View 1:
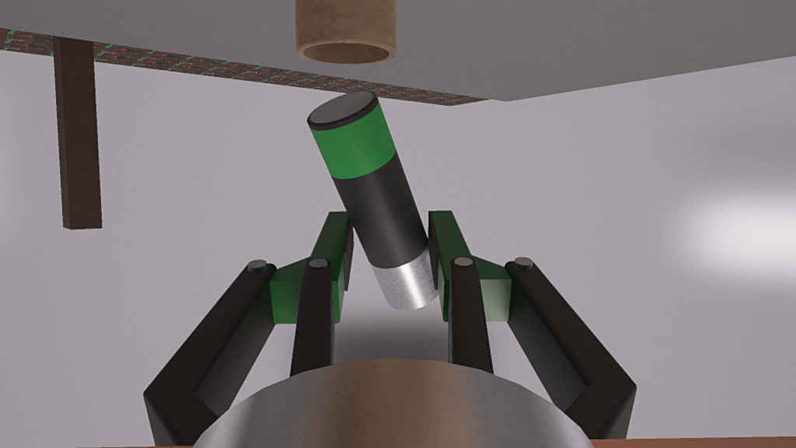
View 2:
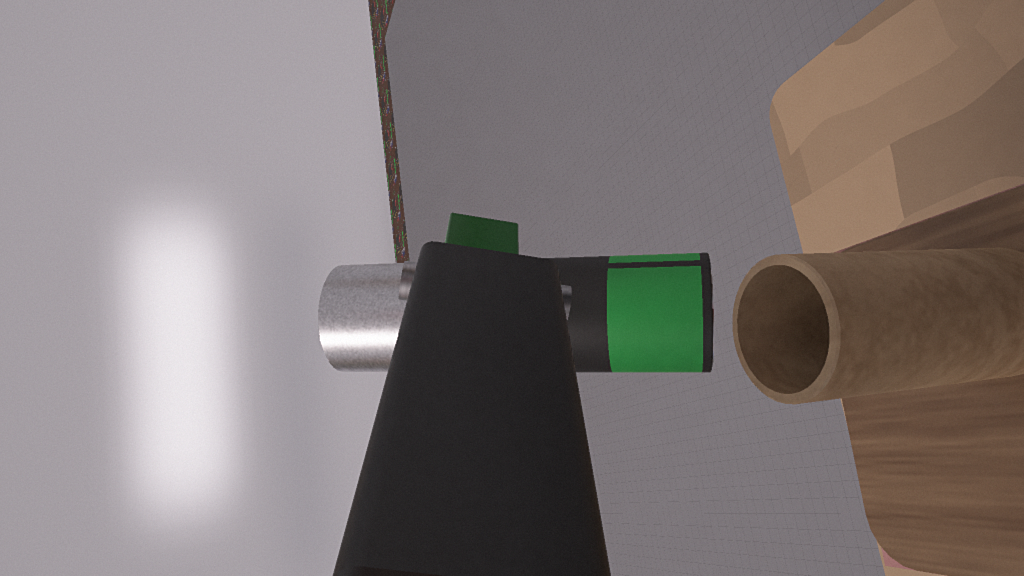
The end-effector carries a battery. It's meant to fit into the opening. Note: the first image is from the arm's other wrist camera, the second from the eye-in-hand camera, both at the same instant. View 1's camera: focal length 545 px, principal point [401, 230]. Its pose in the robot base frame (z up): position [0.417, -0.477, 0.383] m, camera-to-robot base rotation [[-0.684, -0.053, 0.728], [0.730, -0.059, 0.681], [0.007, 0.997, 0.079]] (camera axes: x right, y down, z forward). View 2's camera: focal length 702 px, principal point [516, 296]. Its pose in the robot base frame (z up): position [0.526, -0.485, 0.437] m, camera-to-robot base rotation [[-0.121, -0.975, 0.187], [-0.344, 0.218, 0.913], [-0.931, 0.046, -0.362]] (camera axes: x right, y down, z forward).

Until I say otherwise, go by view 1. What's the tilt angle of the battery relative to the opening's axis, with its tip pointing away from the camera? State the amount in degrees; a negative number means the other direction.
-27.7
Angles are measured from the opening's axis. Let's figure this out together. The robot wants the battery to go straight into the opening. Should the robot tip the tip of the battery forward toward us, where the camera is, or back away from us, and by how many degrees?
Back away from us, 27.7 degrees.
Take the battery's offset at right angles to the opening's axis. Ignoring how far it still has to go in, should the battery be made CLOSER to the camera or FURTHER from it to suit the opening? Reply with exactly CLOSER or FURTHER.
CLOSER
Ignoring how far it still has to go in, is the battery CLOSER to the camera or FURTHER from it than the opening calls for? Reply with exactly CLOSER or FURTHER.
FURTHER
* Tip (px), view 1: [341, 106]
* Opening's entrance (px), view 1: [346, 54]
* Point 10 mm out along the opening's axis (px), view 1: [347, 91]
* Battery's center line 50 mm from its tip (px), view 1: [396, 245]
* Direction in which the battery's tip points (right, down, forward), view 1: [-0.31, -0.79, -0.53]
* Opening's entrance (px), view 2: [779, 329]
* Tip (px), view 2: [710, 312]
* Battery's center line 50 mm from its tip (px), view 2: [439, 316]
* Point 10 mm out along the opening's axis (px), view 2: [734, 332]
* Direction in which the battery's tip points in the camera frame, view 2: [0.98, -0.02, -0.22]
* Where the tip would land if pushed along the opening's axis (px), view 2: [772, 308]
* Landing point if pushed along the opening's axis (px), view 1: [340, 57]
